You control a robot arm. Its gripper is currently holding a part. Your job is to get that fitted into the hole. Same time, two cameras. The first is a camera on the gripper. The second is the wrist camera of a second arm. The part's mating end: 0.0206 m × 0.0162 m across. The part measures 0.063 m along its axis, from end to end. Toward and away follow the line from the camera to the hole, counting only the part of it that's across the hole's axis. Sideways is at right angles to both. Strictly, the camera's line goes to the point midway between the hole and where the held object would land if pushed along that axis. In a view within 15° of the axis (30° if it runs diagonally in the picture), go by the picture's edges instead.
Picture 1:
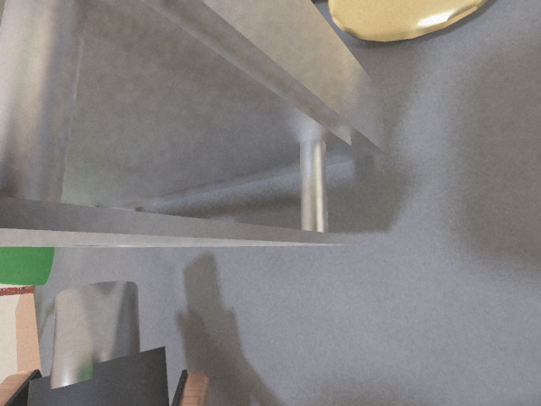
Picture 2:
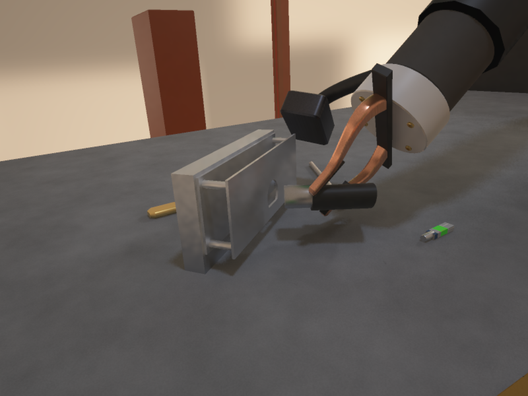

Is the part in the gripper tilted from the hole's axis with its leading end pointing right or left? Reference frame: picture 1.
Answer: Left
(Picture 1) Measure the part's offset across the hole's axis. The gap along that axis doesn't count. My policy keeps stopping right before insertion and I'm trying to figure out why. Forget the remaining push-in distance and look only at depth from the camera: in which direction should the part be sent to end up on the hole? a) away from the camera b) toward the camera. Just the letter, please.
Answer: b
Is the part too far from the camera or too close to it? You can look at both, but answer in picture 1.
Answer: Too far from the camera, by 9 mm.
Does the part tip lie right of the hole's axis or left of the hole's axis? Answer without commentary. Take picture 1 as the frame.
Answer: Left
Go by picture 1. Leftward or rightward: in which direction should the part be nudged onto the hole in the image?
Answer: Rightward
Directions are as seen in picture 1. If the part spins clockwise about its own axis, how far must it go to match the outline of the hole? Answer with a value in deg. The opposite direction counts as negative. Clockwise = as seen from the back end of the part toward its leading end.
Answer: -30
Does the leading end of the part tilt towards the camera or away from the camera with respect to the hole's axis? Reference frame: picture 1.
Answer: Away
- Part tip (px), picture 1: x=99, y=289
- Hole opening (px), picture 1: x=122, y=246
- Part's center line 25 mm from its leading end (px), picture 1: x=98, y=386
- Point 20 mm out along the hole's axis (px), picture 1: x=115, y=319
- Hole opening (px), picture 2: x=272, y=194
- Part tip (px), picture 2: x=284, y=199
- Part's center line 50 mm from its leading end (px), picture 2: x=353, y=196
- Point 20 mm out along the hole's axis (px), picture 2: x=297, y=196
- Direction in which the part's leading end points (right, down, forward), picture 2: [-1.00, 0.04, 0.07]
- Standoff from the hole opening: 13 mm
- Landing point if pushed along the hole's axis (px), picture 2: x=268, y=197
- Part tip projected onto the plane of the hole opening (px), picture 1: x=104, y=246
